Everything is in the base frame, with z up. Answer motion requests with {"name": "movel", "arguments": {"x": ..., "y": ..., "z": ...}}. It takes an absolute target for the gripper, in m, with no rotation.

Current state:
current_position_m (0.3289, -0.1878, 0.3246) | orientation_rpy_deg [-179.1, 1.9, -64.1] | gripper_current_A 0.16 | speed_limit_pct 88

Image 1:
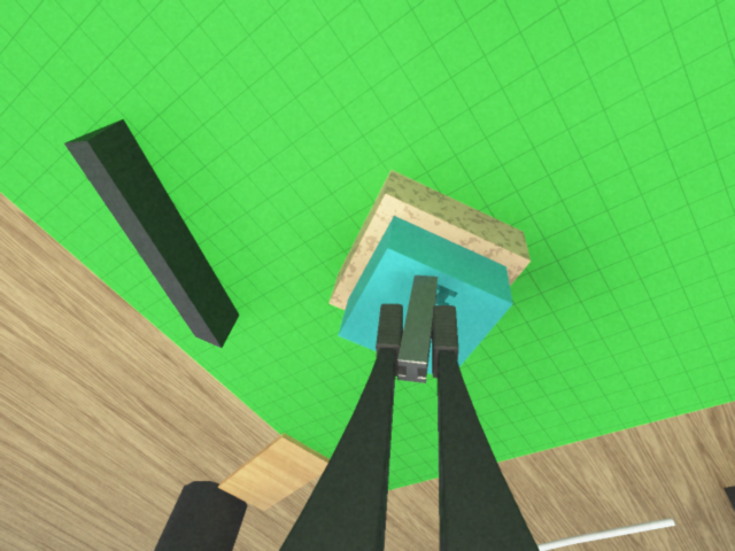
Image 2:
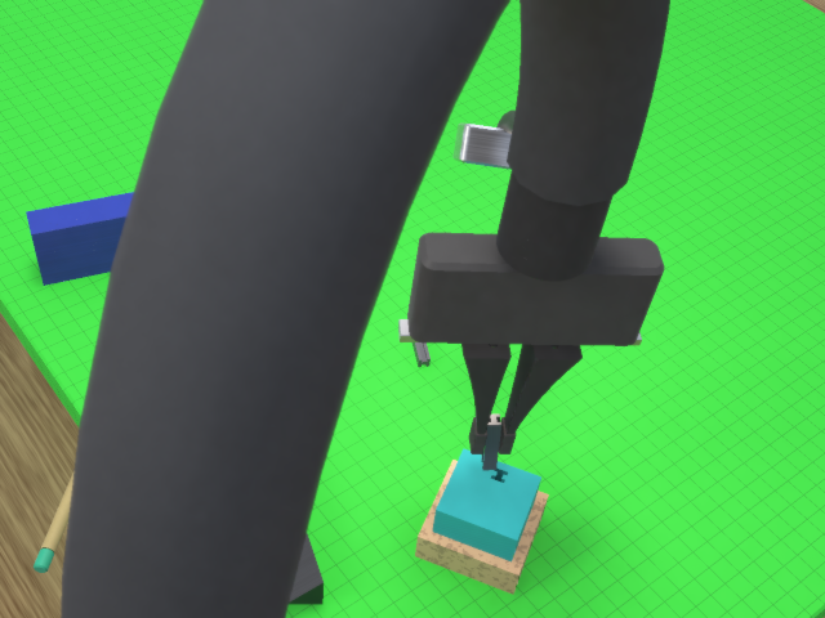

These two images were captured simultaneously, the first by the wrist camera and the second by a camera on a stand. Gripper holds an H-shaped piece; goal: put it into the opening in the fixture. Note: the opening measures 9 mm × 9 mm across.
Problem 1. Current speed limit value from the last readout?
88%
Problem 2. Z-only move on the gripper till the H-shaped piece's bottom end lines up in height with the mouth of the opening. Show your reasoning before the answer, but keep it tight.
Now at (0.3289, -0.1878, 0.3246)
Move by (0.0000, 0.0000, -0.0020)
x: 0.3289 + 0.0000 = 0.3289
y: -0.1878 + 0.0000 = -0.1878
z: 0.3246 - 0.0020 = 0.3226
Answer: {"name": "movel", "arguments": {"x": 0.3289, "y": -0.1878, "z": 0.3226}}
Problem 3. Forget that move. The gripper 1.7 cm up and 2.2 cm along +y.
{"name": "movel", "arguments": {"x": 0.3289, "y": -0.1658, "z": 0.3416}}
